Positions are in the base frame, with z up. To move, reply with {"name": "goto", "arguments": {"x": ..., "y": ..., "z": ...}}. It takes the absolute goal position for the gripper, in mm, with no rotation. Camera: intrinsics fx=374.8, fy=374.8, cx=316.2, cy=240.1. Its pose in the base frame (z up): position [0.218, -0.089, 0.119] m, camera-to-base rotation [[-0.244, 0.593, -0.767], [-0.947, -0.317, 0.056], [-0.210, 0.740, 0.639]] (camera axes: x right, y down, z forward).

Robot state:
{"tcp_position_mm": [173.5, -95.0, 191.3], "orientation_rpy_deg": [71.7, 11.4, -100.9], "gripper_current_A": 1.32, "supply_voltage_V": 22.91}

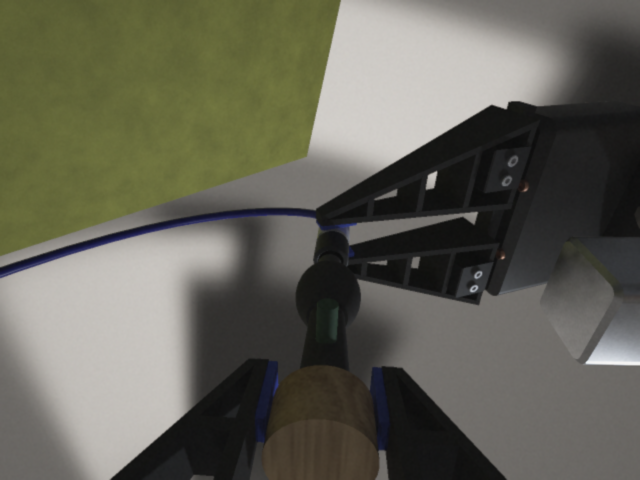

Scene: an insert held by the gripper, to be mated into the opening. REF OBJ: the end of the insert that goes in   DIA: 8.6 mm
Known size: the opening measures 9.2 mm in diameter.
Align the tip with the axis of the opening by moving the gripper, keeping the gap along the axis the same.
{"name": "goto", "arguments": {"x": 173.5, "y": -95.2, "z": 191.1}}
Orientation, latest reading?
[71.7, 11.4, -100.9]
